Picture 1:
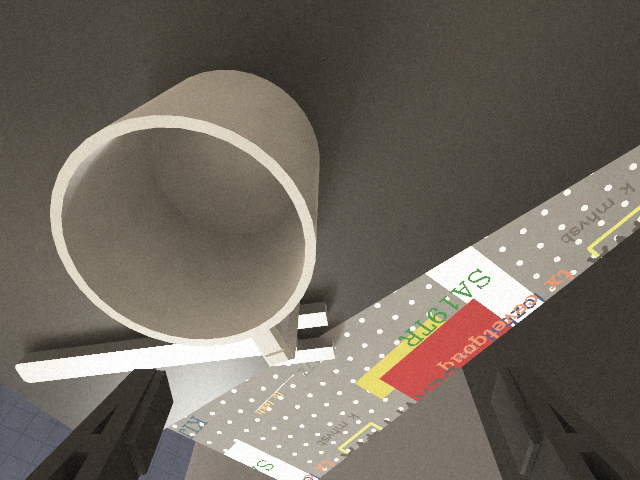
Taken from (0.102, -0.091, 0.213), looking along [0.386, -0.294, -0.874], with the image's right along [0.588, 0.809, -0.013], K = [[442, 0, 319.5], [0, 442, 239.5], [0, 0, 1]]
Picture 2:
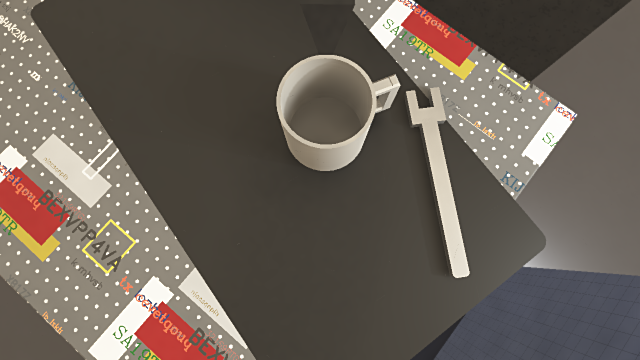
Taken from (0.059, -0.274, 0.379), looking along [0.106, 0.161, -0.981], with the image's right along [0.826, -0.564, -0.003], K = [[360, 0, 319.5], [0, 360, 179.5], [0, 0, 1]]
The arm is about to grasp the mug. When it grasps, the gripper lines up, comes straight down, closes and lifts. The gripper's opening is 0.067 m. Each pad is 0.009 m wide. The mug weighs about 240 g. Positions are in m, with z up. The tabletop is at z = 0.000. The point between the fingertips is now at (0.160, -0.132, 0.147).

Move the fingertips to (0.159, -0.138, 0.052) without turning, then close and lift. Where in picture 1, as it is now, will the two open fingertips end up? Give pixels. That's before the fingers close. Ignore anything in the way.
(230, 205) and (397, 203)

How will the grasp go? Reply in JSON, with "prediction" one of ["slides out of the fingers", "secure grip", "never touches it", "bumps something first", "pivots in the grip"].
{"prediction": "secure grip"}

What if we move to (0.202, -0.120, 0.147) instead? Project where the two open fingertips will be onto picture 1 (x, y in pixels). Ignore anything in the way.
(330, 468) and (616, 468)

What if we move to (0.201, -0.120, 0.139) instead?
(327, 434) and (596, 434)

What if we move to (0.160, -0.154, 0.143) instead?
(106, 411) and (395, 410)

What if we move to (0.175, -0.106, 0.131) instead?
(314, 324) and (600, 322)

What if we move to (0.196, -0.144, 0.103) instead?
(258, 361) and (460, 360)

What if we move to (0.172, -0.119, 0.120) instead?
(266, 311) and (522, 310)
